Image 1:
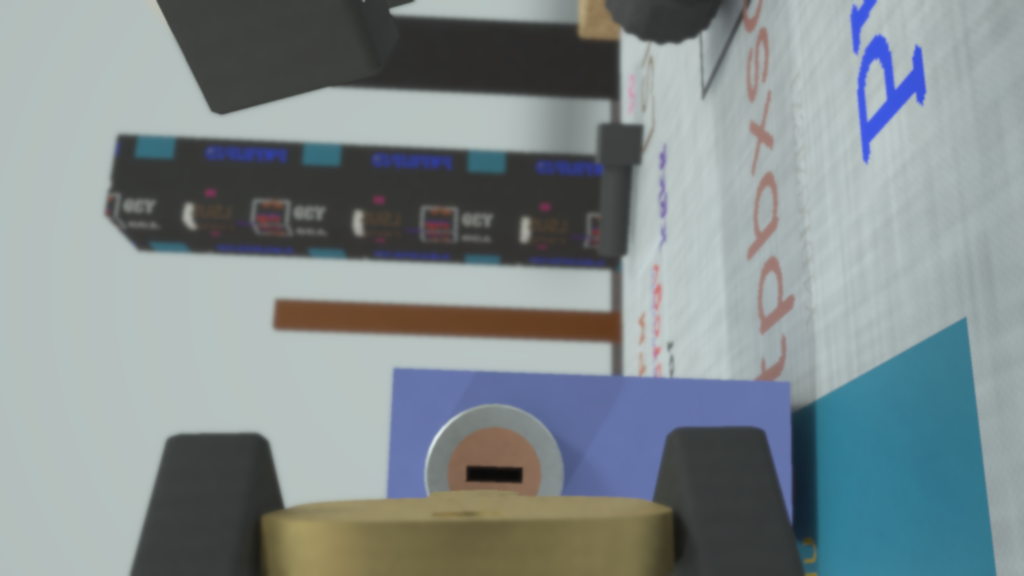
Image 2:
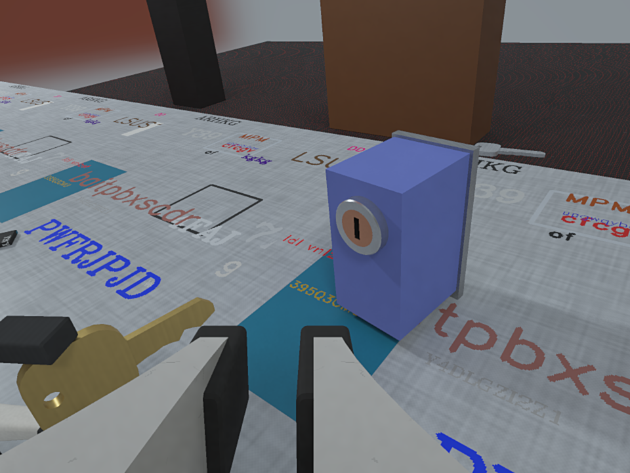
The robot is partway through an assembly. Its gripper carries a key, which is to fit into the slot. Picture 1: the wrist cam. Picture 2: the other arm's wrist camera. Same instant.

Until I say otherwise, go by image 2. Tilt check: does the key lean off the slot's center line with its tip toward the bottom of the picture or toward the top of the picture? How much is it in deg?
1° down
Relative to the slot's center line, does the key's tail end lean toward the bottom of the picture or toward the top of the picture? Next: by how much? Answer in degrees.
1° up
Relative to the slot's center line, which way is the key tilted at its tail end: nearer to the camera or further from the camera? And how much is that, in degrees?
1° nearer
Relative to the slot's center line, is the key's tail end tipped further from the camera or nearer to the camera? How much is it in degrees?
1° nearer
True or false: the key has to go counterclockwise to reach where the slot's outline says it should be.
False.
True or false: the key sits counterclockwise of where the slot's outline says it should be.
True.
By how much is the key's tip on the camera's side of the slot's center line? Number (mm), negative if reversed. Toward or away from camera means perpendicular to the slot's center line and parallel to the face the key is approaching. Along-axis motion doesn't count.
1.1
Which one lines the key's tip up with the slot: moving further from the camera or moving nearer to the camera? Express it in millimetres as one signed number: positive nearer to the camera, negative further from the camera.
-1.1
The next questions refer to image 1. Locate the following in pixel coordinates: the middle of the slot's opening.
(494, 474)
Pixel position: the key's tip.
(480, 501)
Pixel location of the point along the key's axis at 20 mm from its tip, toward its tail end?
(475, 516)
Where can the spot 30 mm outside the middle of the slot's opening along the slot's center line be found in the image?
(500, 481)
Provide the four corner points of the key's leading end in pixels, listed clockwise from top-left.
(466, 490), (493, 489), (493, 513), (466, 513)
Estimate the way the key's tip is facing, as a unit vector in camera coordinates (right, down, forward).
[-0.02, 0.16, 0.99]
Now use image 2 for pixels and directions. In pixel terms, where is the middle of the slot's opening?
(356, 228)
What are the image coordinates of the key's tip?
(212, 305)
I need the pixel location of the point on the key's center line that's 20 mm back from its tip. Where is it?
(143, 344)
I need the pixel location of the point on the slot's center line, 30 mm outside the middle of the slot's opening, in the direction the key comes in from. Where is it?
(293, 267)
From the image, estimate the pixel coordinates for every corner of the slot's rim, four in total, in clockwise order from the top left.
(353, 216), (359, 218), (359, 240), (354, 237)
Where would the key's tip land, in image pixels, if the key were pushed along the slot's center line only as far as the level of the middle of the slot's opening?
(354, 220)
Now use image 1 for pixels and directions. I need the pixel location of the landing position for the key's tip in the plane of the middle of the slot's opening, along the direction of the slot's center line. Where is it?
(476, 480)
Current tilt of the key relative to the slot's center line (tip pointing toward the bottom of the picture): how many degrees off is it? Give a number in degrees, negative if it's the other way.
0
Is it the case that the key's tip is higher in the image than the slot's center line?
No
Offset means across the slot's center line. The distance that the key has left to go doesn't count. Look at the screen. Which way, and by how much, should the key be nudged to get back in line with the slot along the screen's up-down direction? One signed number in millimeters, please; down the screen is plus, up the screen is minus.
-0.9 mm
